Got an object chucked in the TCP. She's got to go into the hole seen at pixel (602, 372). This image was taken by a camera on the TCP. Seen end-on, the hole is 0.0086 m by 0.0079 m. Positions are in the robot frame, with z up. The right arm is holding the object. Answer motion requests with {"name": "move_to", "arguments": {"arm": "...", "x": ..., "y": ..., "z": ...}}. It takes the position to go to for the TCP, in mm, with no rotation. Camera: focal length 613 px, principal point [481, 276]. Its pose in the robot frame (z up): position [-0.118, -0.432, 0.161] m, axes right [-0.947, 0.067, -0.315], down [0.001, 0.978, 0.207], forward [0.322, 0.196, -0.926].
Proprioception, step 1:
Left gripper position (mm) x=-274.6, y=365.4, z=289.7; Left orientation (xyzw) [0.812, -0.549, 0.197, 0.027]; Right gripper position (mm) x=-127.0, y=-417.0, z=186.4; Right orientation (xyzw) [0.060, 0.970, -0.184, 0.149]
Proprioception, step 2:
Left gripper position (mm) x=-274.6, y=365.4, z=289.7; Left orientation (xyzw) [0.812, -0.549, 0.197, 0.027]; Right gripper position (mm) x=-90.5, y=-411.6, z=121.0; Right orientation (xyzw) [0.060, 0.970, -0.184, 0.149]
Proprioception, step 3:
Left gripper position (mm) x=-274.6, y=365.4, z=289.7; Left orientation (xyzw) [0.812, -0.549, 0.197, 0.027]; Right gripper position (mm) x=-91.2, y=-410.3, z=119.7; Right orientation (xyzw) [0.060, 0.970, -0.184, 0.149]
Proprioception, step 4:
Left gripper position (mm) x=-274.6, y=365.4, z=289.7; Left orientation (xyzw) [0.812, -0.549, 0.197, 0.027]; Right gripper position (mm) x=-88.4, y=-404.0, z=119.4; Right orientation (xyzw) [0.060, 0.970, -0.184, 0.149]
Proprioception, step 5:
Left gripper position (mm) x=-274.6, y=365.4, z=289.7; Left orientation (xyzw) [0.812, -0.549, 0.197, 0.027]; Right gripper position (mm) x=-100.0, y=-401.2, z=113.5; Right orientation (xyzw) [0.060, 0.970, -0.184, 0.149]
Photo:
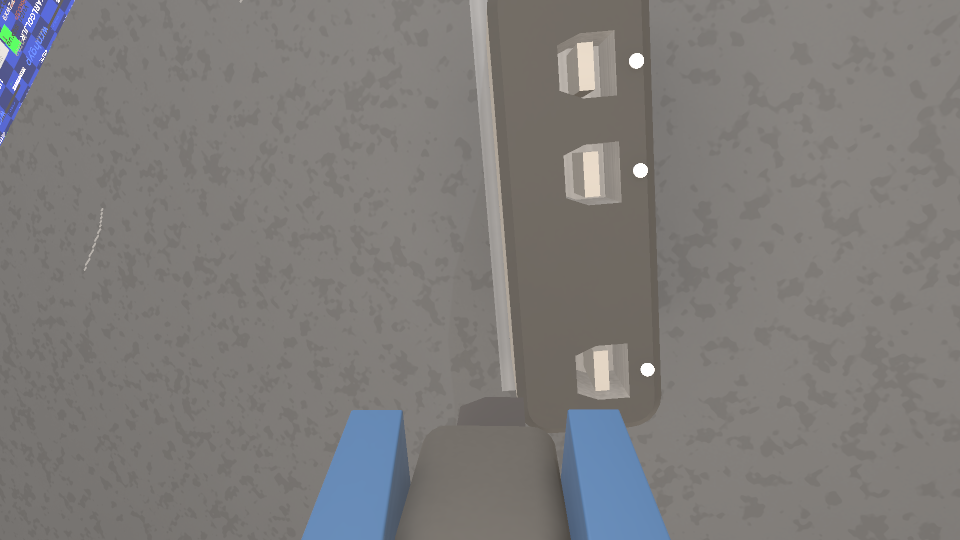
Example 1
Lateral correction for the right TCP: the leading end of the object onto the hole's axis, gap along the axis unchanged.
{"name": "move_to", "arguments": {"arm": "right", "x": -116.1, "y": -399.2, "z": 108.2}}
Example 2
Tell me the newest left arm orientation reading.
[0.812, -0.549, 0.197, 0.027]
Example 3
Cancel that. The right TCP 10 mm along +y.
{"name": "move_to", "arguments": {"arm": "right", "x": -100.0, "y": -391.2, "z": 113.5}}
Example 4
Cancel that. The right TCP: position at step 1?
x=-127.0, y=-417.0, z=186.4
